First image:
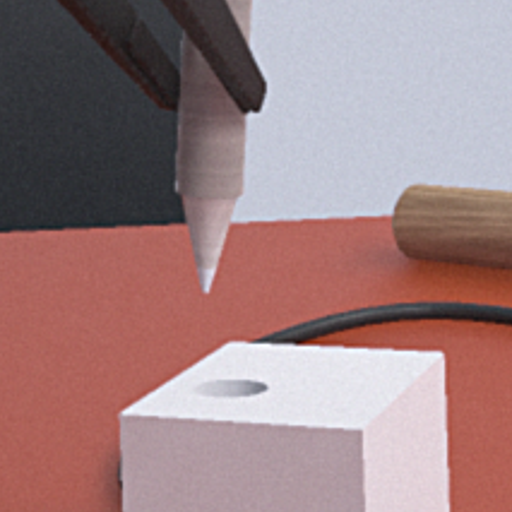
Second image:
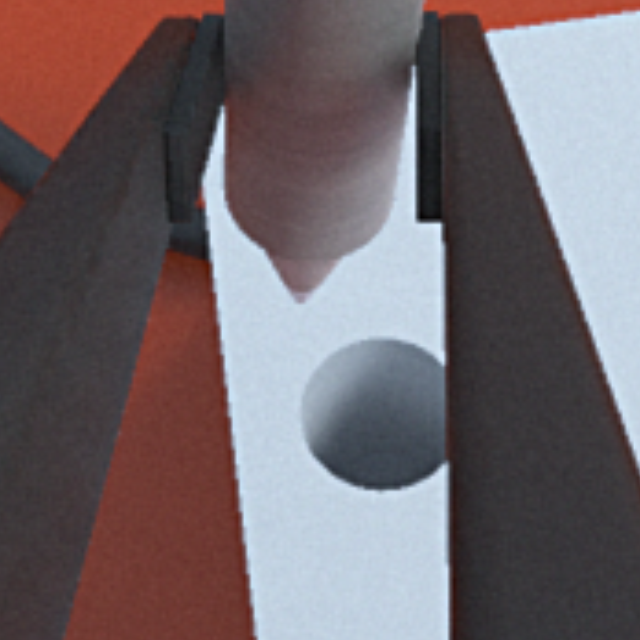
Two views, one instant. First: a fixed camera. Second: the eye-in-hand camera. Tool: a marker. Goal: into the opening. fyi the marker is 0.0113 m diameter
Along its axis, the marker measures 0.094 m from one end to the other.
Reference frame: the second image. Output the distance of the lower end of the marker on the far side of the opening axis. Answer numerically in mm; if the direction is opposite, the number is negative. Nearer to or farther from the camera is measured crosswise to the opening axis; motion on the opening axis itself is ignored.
3
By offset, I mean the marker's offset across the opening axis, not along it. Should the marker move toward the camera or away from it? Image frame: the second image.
toward
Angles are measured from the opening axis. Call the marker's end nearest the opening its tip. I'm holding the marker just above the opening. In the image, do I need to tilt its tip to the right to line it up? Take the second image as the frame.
Yes
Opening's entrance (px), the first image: (230, 388)
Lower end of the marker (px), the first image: (205, 291)
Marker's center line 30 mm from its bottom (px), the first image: (212, 114)
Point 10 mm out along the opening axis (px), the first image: (228, 328)
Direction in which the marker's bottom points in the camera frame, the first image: [-0.04, 1.00, 0.08]
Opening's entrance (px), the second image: (381, 413)
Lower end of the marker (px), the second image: (300, 296)
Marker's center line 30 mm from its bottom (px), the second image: (317, 81)
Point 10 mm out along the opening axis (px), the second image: (378, 360)
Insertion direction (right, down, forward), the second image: [0.08, 0.54, 0.83]
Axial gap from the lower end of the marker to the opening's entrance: 15 mm
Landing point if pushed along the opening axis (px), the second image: (311, 382)
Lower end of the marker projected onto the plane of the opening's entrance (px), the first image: (208, 382)
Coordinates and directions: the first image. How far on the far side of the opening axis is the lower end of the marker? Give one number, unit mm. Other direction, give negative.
5
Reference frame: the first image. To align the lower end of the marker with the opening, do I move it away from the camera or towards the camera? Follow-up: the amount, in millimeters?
Towards, 5 mm
